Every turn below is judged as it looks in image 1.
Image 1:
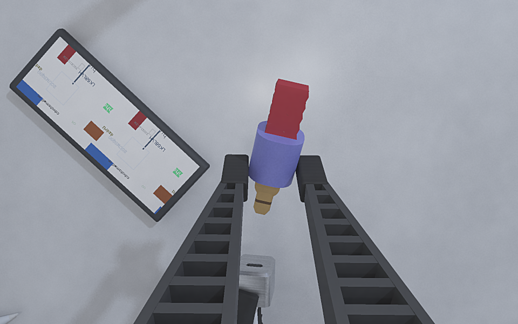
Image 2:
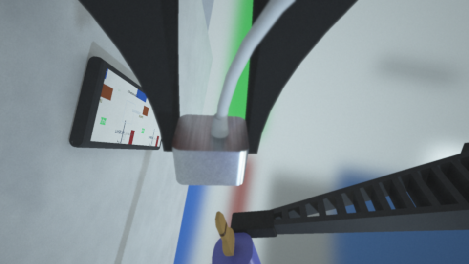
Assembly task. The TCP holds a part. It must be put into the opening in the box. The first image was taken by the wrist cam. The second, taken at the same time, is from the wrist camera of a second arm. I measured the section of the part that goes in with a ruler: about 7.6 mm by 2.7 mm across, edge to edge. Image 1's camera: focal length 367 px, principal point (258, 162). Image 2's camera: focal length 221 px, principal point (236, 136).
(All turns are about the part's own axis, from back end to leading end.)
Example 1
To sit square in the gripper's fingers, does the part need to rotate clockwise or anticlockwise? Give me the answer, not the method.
anticlockwise

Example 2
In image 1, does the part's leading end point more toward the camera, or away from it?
away
